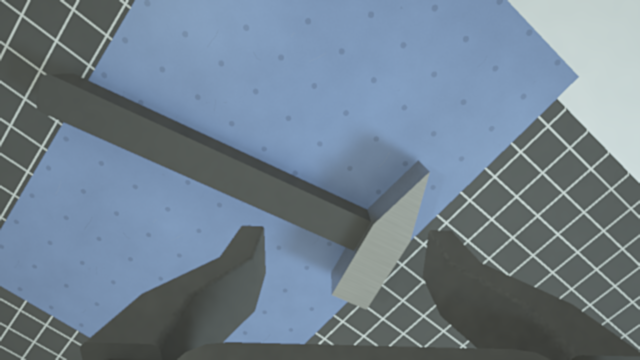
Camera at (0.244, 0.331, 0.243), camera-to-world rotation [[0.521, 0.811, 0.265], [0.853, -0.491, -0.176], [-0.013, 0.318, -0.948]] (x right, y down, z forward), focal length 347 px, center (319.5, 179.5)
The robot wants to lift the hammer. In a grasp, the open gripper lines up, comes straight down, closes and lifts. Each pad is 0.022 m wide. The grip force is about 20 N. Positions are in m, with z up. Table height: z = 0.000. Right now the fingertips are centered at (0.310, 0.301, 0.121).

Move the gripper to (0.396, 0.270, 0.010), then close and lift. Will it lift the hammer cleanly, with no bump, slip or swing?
No
